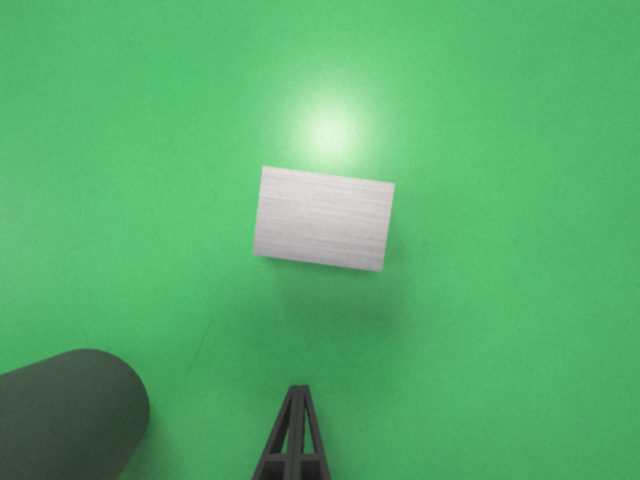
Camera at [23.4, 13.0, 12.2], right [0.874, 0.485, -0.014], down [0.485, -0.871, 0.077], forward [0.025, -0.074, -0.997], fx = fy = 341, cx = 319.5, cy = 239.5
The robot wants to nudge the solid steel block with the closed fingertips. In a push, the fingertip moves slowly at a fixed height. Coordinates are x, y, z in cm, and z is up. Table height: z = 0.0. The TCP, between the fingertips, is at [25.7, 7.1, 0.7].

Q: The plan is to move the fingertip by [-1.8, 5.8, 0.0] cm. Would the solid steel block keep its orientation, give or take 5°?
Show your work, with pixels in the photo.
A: The push goes from [299, 392] to [336, 222].
In the photo, it goes mostly up.
The center of mass is at [322, 218].
The push's line passes right of the center of mass.
Pushing up, right of the center of mass, turns it counterclockwise.
Answer: No.
